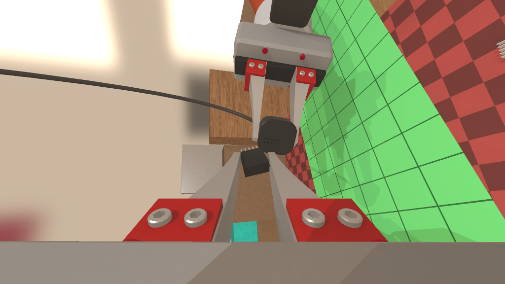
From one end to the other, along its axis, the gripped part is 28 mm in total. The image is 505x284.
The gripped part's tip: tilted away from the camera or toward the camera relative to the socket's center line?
toward

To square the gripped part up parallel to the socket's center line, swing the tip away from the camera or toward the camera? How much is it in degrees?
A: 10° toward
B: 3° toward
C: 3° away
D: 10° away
C

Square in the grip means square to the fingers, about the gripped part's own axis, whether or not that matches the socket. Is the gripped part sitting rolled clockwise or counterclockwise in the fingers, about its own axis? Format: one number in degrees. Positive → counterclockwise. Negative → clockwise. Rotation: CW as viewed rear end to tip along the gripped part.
10

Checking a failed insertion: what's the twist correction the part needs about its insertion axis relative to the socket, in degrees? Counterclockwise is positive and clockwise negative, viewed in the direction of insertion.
-19°

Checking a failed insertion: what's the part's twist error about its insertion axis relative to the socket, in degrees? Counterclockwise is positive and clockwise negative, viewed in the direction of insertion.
19°

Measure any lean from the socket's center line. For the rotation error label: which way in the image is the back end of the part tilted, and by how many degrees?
Right, 10°

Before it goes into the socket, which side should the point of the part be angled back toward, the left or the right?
It should be angled back toward the right.

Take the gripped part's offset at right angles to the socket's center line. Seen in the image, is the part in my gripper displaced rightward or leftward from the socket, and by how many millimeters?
Leftward, 16.6 mm

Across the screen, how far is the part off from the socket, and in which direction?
16.6 mm to the left
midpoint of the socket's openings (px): (272,141)
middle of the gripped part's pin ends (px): (249,149)
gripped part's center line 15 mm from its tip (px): (252,159)
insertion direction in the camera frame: [0.01, -0.35, 0.94]
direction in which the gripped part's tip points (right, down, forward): [-0.16, -0.37, 0.91]
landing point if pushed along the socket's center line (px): (249,143)
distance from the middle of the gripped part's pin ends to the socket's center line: 16.6 mm
